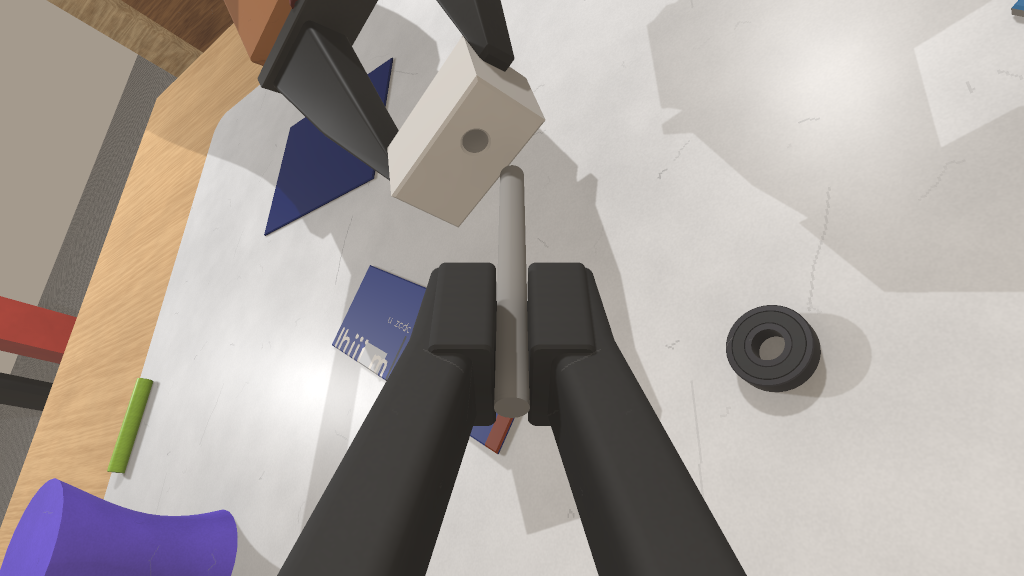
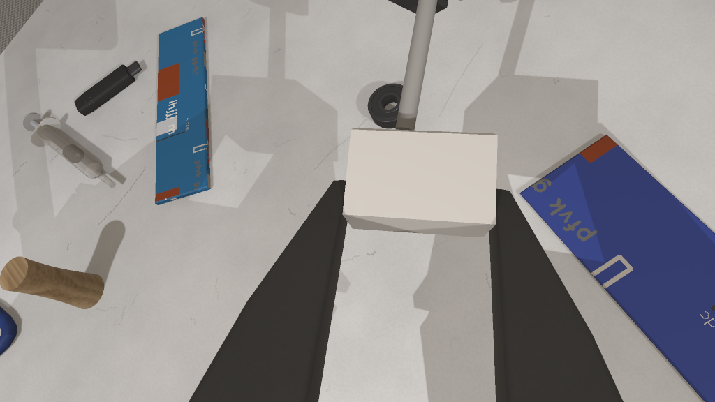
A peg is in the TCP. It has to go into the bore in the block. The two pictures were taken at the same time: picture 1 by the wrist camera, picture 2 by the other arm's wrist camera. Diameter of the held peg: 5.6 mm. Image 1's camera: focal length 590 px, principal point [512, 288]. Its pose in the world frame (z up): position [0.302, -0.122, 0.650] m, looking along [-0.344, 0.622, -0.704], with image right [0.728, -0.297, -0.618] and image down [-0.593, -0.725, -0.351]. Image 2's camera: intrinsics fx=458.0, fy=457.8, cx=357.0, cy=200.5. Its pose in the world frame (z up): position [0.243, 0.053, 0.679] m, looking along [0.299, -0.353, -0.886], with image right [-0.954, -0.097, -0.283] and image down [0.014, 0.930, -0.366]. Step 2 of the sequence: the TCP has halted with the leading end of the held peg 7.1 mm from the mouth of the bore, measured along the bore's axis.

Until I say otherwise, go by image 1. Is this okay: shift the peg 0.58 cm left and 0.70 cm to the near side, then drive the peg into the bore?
Not yet. Tilt the peg's back end 10 degrees right and 3 degrees to the far side, pivoting on its tip. Then make that move, and guide it straight in.
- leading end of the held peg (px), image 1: [511, 175]
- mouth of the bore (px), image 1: [475, 142]
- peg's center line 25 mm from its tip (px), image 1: [511, 243]
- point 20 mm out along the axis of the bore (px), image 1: [489, 191]
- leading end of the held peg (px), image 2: [404, 129]
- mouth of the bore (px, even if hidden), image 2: [403, 141]
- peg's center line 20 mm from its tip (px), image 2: [416, 64]
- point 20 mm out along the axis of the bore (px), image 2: [408, 75]
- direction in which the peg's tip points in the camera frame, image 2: [-0.18, 0.98, -0.06]
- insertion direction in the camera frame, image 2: [-0.09, 0.97, -0.22]
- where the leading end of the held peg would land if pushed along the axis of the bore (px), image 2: [403, 152]
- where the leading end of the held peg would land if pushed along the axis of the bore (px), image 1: [506, 159]
